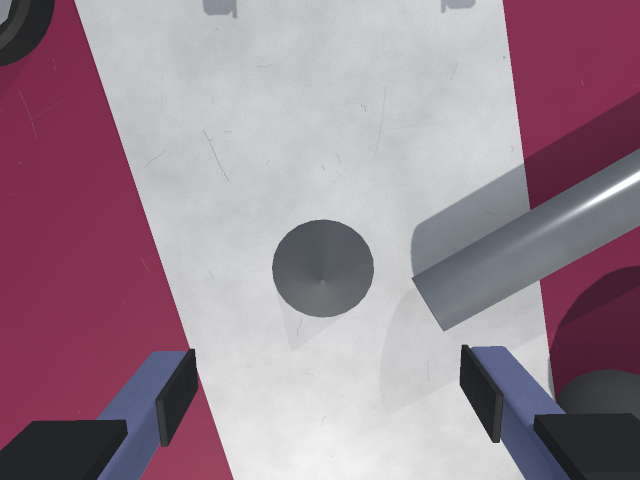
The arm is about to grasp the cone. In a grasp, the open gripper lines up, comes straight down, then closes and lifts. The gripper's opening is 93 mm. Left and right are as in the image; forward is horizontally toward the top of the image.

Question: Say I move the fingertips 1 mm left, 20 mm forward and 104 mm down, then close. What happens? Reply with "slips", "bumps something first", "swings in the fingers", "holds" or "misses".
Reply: slips

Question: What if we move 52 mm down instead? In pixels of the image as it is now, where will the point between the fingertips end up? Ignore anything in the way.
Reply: [326, 309]

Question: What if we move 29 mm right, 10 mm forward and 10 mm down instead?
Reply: [405, 328]
